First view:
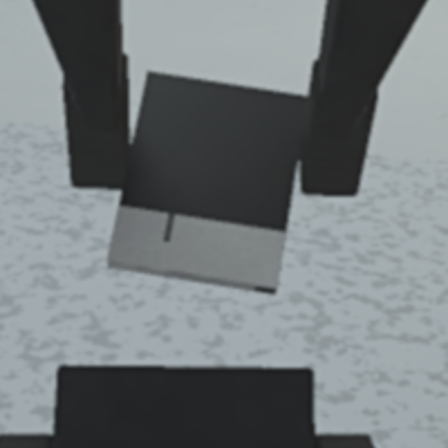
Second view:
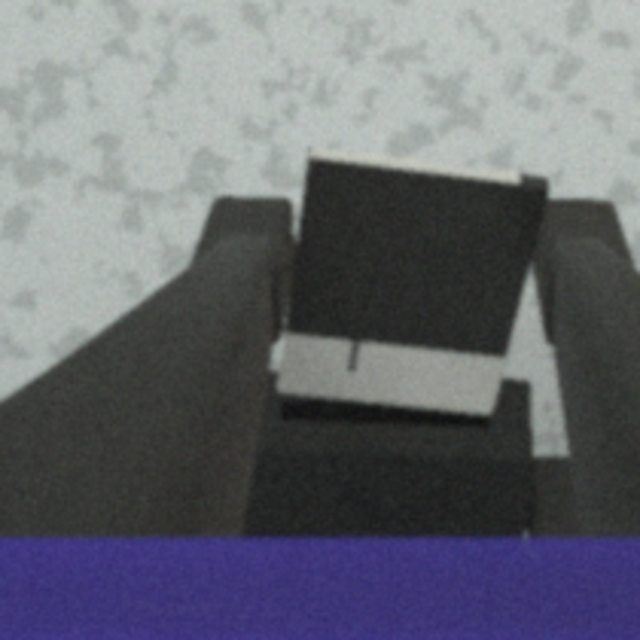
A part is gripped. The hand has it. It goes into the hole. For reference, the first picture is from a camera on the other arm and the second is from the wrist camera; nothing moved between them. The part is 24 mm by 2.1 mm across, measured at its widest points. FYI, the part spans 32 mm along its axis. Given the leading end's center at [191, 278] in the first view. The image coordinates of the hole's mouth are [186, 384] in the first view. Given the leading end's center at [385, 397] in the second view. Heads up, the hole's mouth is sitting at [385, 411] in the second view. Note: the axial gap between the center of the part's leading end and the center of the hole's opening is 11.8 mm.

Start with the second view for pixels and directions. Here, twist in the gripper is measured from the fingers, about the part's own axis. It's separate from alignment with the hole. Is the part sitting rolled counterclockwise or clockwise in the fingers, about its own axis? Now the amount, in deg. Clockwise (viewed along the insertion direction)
0.0°
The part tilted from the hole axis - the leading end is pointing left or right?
Left
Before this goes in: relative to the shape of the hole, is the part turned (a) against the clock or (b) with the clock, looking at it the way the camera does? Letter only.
a
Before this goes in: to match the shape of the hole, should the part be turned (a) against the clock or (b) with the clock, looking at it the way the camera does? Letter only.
b
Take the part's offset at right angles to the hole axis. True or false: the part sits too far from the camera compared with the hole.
False
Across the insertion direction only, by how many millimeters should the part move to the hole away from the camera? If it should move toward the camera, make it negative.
+9.6 mm
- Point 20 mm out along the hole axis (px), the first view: [189, 259]
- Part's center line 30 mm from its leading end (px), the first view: [225, 98]
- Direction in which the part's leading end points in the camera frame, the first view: [-0.17, 0.94, -0.29]
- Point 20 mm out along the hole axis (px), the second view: [384, 286]
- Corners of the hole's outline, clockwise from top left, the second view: [283, 397], [489, 405], [489, 425], [279, 418]
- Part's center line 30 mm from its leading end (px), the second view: [427, 182]
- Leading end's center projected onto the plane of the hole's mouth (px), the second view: [385, 470]
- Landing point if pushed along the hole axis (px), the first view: [189, 357]
